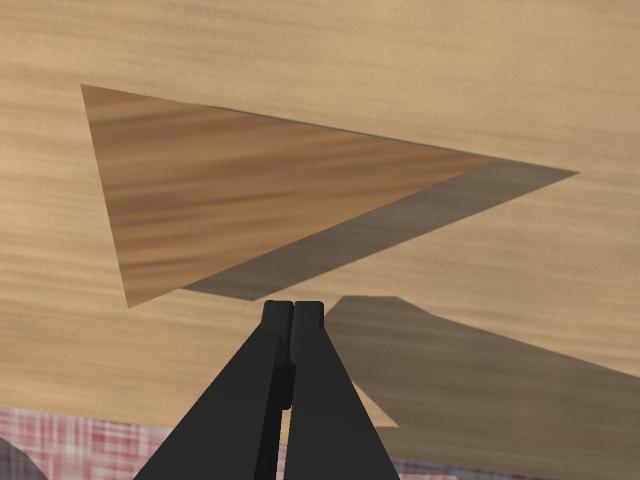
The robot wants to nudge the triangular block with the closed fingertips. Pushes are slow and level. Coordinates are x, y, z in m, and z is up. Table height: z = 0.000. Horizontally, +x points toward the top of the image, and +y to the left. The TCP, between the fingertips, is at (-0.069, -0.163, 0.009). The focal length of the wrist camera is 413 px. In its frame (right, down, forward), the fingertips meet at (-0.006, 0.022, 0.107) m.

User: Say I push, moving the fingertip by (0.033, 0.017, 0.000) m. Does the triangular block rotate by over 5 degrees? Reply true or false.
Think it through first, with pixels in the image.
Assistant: The push goes from (295, 324) to (224, 199).
In the image, it goes mostly up.
The center of mass is at (240, 185).
The push's line passes left of the center of mass.
Pushing up, left of the center of mass, turns it clockwise.
Answer: true
